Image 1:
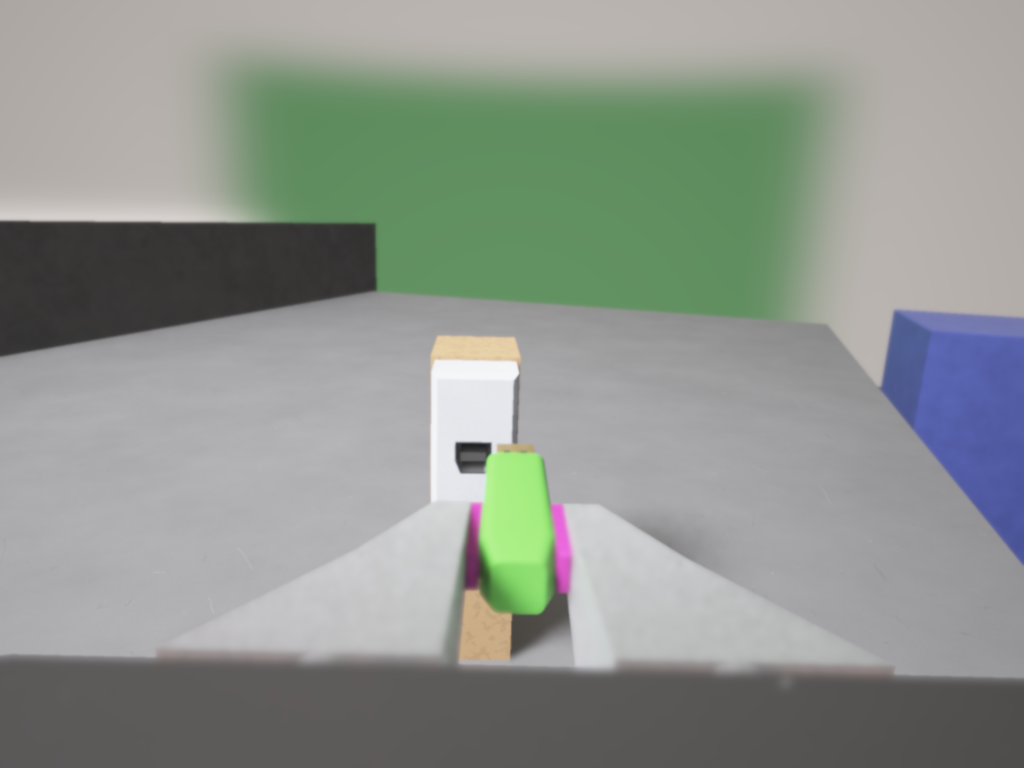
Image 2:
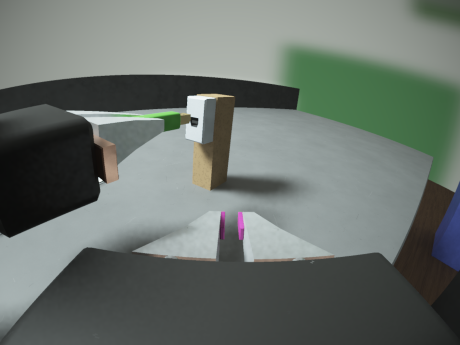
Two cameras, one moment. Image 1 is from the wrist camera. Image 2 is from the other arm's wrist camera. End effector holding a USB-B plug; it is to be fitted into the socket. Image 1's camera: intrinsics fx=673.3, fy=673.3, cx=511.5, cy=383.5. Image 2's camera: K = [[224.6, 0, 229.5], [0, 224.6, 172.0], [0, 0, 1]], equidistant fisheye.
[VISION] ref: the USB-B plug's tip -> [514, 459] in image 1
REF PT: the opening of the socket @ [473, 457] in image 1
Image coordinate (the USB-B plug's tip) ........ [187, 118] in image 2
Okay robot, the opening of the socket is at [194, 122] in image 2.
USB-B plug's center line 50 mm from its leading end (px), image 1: [517, 577]
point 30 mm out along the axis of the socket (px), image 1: [471, 508]
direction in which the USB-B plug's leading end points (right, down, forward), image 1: [-0.01, -0.24, 0.97]
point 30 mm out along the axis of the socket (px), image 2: [168, 127]
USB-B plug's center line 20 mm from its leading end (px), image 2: [167, 121]
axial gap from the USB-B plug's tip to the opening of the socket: 19.7 mm
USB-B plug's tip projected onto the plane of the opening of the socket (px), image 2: [203, 115]
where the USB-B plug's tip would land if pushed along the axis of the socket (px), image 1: [510, 431]
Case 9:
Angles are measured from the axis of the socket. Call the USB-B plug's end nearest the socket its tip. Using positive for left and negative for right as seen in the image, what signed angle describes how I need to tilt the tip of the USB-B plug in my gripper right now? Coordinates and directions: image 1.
2.4°
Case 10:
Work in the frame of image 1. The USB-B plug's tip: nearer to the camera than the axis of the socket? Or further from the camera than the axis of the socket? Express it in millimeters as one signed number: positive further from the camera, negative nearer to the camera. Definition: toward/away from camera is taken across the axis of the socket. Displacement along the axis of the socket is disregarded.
-6.3
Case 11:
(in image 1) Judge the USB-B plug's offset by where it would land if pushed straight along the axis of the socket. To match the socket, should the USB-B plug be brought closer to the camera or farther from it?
Farther
